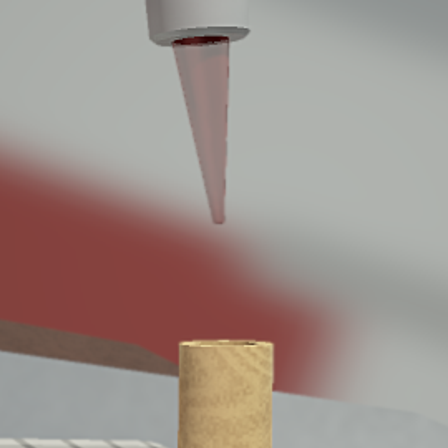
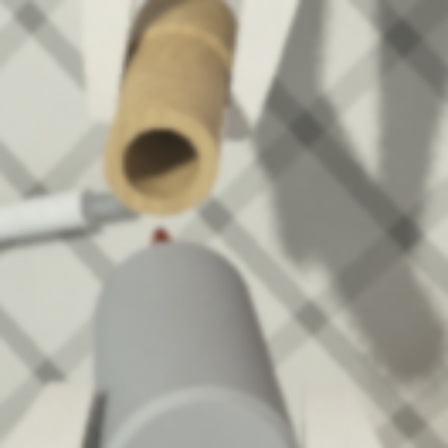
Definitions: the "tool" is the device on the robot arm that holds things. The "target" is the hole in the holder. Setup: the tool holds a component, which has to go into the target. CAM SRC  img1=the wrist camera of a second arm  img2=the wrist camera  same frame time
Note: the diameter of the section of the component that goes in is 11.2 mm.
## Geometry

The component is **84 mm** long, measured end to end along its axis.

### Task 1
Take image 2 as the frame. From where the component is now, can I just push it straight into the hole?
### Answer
No. Tilt the component's tail end 5 deg left and 11 deg to the far side, pivoting on its tip. Move the component 1.8 mm left. Then slide it straight in.
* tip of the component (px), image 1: [218, 223]
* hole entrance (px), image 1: [226, 343]
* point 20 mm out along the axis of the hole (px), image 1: [227, 242]
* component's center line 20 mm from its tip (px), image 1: [208, 121]
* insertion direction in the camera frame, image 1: [-0.01, 1.00, -0.05]
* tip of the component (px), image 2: [160, 234]
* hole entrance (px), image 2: [160, 163]
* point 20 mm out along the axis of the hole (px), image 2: [150, 219]
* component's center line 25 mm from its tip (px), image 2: [169, 289]
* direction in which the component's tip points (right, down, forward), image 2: [-0.15, -0.07, 0.99]
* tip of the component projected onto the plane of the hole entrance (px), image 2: [171, 167]
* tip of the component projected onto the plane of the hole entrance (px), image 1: [217, 343]
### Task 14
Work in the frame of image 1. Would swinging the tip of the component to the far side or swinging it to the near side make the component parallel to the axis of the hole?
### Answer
near side
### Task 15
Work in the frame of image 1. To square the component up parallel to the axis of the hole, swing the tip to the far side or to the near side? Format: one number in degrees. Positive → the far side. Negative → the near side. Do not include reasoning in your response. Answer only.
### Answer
-10
